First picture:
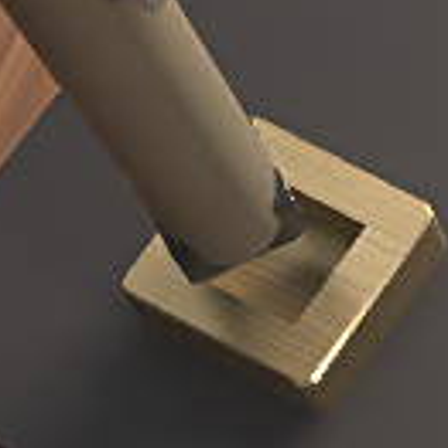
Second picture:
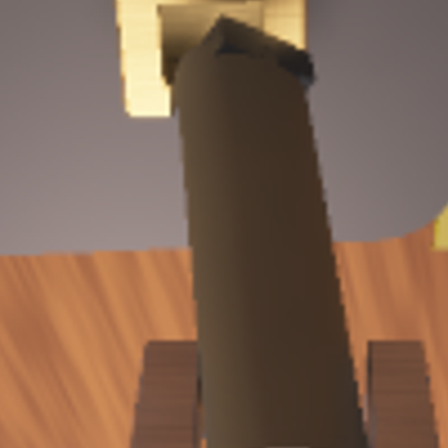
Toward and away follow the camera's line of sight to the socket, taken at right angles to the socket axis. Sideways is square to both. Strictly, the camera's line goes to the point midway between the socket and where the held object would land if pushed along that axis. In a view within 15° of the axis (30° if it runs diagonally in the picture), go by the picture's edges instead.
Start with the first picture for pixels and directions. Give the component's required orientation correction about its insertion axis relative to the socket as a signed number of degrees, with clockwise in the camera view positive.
-31.6°

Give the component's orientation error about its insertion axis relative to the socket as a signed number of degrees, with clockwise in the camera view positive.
31.6°

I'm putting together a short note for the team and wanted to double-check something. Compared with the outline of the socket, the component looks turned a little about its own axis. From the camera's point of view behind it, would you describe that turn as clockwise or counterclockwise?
Clockwise

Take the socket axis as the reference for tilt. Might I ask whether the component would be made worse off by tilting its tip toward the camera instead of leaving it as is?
Yes

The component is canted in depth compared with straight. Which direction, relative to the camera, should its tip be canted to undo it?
Away from the camera

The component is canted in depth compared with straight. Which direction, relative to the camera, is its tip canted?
Toward the camera

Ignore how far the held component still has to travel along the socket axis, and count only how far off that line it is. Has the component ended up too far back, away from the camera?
Yes

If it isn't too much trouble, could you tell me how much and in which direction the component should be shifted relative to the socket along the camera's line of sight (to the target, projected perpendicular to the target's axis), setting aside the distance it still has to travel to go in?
2.2 mm toward the camera

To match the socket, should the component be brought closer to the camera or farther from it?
Closer

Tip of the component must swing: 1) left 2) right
1

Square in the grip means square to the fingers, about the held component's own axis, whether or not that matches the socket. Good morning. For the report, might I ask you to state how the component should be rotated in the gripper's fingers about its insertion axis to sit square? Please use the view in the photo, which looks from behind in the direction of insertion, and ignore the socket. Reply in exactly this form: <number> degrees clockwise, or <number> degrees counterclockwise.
31.6 degrees counterclockwise

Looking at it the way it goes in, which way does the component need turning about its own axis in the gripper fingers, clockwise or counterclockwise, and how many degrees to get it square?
31.6° counterclockwise

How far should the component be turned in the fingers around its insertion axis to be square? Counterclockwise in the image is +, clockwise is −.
31.6°

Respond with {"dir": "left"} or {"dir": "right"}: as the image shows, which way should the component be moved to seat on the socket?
{"dir": "right"}

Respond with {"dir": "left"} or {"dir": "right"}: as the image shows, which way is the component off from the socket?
{"dir": "left"}
